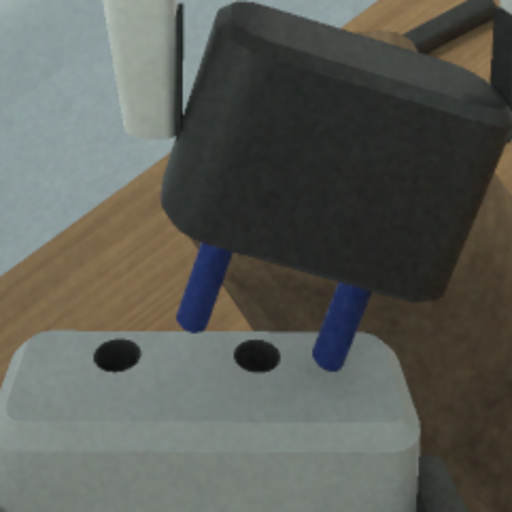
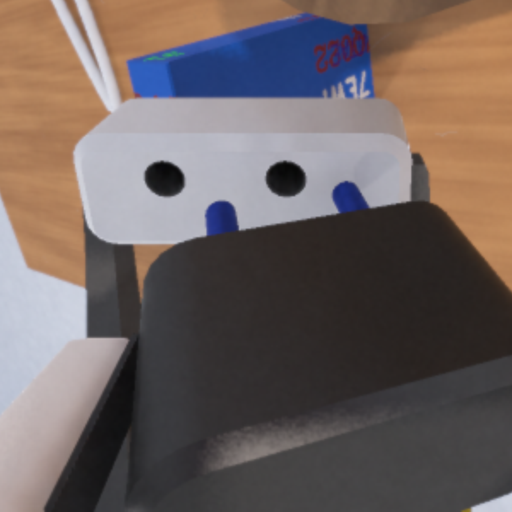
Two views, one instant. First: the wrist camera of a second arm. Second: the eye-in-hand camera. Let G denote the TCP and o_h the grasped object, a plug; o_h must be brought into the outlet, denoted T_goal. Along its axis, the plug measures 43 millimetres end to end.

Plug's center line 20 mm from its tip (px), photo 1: [307, 211]
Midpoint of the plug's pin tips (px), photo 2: [284, 201]
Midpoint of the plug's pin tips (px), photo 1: [258, 342]
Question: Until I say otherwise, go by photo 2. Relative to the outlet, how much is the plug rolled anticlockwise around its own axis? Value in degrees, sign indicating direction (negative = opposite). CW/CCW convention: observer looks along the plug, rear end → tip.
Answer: 0
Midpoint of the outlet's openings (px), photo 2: [225, 179]
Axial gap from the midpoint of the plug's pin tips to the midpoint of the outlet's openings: 3.4 mm
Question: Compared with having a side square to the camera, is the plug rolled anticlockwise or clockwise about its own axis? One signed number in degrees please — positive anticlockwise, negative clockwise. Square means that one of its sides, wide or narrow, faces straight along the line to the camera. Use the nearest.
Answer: -14
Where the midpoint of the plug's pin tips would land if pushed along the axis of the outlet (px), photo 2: [286, 190]
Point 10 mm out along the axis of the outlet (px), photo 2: [209, 214]
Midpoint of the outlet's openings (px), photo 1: [187, 355]
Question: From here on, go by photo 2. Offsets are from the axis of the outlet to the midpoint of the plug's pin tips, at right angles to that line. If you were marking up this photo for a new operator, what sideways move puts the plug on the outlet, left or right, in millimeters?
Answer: Left, 9.6 mm
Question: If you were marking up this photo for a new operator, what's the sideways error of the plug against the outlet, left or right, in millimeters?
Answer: Right, 9.6 mm
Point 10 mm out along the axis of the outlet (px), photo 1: [187, 287]
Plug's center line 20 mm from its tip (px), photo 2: [315, 291]
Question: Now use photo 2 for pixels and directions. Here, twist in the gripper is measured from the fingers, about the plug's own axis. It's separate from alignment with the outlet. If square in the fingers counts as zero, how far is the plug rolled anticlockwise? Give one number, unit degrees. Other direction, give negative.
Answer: 0
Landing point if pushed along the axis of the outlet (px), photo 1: [258, 366]
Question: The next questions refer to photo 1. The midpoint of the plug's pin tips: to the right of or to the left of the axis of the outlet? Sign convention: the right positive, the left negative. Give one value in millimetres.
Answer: 9.6
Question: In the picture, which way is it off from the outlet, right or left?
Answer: right
